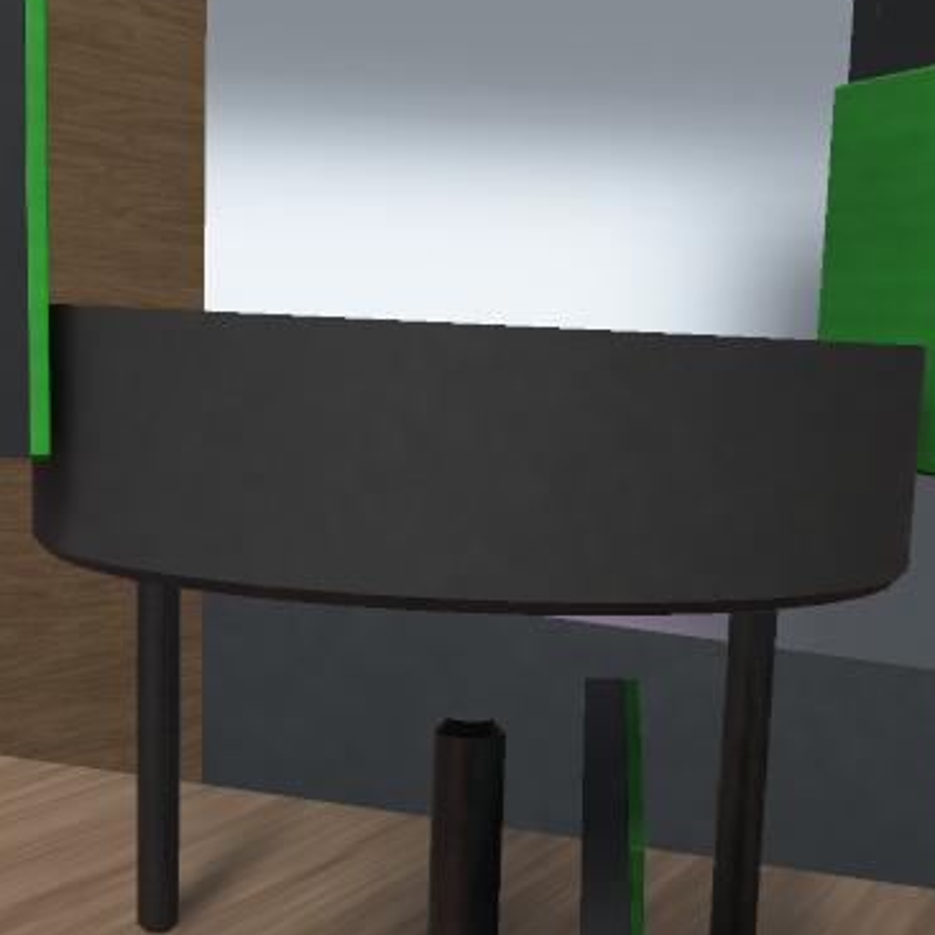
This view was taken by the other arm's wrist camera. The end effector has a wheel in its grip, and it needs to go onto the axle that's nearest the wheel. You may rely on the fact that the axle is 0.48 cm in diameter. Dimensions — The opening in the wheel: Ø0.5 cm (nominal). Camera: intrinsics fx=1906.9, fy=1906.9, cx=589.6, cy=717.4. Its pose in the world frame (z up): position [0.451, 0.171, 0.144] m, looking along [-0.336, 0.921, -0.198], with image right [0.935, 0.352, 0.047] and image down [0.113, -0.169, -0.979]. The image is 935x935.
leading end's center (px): [476, 552]
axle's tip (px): [470, 717]
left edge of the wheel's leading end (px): [44, 535]
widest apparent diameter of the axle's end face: 45 px
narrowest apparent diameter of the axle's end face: 9 px
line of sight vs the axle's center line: 78.5°
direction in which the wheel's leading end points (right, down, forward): [-0.05, 0.98, 0.20]
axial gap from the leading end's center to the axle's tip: 10.8 mm
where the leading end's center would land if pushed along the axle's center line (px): [470, 717]
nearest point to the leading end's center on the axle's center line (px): [476, 552]
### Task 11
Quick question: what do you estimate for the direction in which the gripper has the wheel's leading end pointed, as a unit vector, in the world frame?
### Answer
[0.00, 0.00, -1.00]
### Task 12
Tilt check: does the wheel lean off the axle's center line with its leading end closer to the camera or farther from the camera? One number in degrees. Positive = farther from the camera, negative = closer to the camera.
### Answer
0.0
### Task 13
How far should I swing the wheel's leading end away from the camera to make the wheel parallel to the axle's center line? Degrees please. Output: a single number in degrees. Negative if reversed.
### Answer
0.0
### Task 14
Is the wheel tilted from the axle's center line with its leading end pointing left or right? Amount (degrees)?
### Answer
0.0°
